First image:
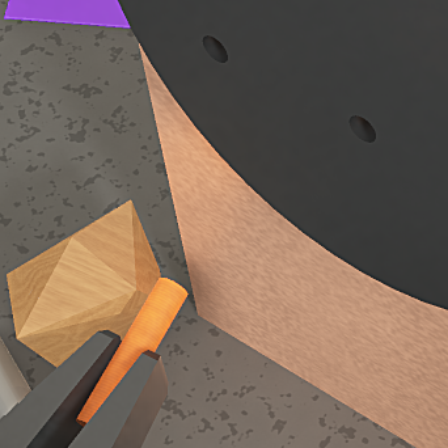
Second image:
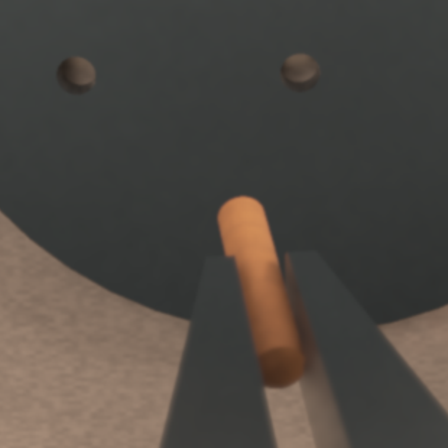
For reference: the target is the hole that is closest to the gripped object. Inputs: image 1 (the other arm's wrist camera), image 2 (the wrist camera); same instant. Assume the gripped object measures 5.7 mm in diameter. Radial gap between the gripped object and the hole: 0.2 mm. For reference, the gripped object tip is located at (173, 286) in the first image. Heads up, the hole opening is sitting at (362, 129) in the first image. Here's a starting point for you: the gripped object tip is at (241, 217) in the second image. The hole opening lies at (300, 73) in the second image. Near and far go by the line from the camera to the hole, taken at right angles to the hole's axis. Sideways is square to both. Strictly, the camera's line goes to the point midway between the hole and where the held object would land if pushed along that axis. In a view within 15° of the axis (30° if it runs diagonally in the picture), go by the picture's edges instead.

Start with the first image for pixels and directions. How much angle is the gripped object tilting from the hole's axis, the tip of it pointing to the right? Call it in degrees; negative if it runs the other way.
-12

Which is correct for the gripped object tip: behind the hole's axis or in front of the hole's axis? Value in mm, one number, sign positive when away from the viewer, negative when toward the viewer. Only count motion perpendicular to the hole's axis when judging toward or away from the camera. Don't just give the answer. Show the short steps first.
The first image: tip at (173, 286), hole at (362, 129)
The second image: tip at (241, 217), hole at (300, 73)
Let g be the gap along the axis, d the offset away from the first image's camera, and s the offset to the right in the first image
s ≈ -5.5 mm
In the first image it looks 42.7 mm out along the axis: 0.84 g + 0.55 d + 0.01 s = 42.7
In the second image it looks 16.5 mm out along the axis: 0.29 g + 0.78 d + 0.56 s = 16.5
Solving: g = 45.6 mm, d = 8.2 mm
Answer: 8.2

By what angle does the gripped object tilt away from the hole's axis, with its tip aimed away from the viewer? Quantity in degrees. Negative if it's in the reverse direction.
-5
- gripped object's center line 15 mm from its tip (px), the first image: (131, 358)
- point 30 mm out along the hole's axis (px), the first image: (264, 235)
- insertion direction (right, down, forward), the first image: [0.56, -0.73, 0.40]
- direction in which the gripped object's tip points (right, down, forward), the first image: [0.43, -0.86, 0.26]
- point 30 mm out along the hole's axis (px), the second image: (308, 138)
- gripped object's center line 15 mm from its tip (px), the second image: (259, 288)
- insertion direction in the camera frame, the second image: [0.02, -0.39, 0.92]
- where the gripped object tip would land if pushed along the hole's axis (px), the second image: (243, 103)
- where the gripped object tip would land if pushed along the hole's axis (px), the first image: (325, 125)

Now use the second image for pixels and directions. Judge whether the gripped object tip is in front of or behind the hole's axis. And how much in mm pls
4.3 mm behind

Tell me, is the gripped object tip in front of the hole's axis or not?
no
